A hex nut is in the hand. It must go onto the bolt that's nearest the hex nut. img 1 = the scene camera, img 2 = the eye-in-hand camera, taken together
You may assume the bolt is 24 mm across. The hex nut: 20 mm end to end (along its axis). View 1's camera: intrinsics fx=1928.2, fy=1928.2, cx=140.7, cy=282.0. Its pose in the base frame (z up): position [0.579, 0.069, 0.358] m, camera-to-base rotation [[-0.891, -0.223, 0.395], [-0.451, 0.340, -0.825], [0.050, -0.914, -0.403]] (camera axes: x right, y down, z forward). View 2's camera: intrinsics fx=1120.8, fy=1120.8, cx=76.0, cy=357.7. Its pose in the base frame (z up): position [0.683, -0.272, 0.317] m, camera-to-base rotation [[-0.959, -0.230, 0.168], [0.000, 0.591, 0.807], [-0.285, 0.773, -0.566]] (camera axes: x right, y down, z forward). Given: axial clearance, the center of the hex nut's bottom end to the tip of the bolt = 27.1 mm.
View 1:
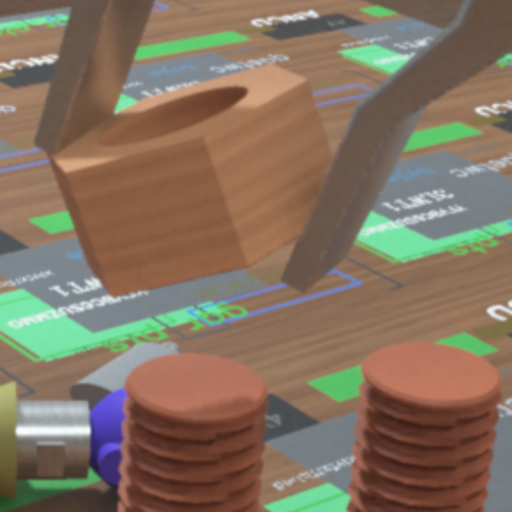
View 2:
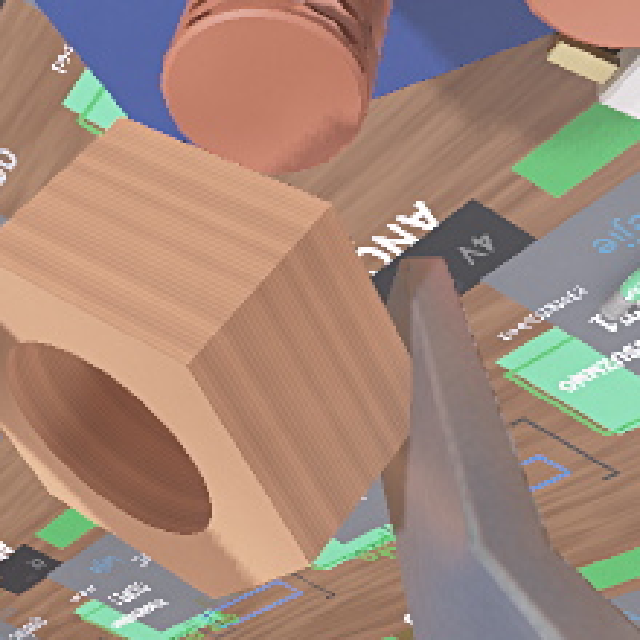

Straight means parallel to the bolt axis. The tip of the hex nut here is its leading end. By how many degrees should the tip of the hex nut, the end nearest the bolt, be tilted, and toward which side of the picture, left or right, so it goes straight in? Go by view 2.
23° to the left
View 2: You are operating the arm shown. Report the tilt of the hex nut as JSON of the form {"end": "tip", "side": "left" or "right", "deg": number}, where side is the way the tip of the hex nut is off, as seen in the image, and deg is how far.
{"end": "tip", "side": "right", "deg": 23}
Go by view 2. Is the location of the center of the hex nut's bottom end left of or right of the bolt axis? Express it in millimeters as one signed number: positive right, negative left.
2.8
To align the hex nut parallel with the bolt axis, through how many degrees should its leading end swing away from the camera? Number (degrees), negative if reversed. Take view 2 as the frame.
6
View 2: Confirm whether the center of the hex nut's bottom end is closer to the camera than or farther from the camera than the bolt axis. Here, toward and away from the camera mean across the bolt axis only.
farther
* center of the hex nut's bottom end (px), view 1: (215, 238)
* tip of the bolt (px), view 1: (196, 382)
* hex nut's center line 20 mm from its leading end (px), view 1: (173, 118)
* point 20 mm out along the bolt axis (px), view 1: (204, 269)
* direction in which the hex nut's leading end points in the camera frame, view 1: [0.33, 0.91, 0.27]
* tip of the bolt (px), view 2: (261, 100)
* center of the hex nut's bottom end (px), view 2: (231, 301)
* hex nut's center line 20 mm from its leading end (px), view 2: (107, 438)
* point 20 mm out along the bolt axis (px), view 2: (223, 226)
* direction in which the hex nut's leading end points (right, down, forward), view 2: [0.63, -0.66, 0.41]
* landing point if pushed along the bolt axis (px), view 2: (280, 124)
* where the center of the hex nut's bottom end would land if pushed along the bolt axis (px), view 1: (204, 393)
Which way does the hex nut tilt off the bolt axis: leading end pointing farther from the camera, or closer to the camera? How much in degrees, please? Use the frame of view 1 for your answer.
closer, 6 degrees
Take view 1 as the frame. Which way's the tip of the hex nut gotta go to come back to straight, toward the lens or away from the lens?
Away
